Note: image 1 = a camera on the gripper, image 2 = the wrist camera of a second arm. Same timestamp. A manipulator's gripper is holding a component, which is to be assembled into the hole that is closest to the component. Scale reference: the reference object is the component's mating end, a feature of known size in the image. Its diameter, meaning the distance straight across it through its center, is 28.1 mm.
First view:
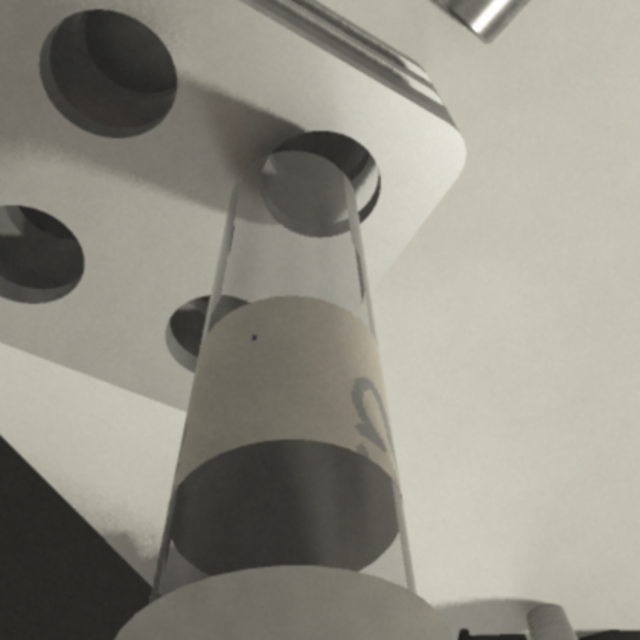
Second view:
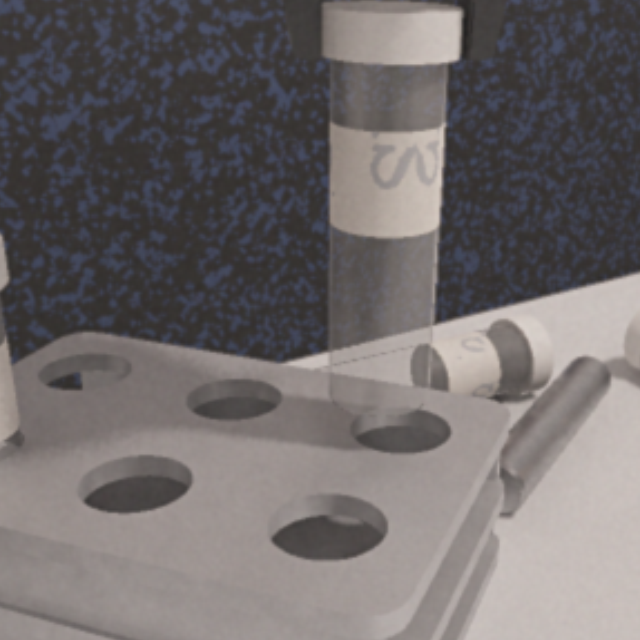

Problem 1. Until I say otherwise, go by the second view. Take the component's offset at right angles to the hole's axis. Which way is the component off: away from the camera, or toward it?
toward
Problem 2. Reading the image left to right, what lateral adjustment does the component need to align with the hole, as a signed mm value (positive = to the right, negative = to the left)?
+6.4 mm
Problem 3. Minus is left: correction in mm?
6.4 mm
